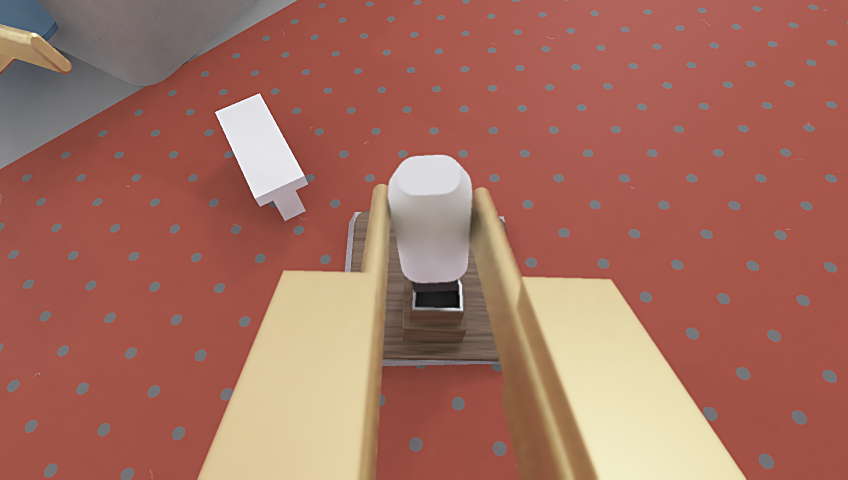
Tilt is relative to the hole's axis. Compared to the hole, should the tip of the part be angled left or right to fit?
Left.

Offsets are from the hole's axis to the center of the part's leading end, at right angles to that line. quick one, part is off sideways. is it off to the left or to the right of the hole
to the left

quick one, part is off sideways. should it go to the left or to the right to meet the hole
to the right

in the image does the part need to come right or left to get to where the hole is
right

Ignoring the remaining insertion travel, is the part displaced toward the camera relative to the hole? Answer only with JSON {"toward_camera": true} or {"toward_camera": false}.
{"toward_camera": false}

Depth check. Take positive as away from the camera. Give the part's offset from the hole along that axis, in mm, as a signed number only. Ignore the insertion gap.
+2.0

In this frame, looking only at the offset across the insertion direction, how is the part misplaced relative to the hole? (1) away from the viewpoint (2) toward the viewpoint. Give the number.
1
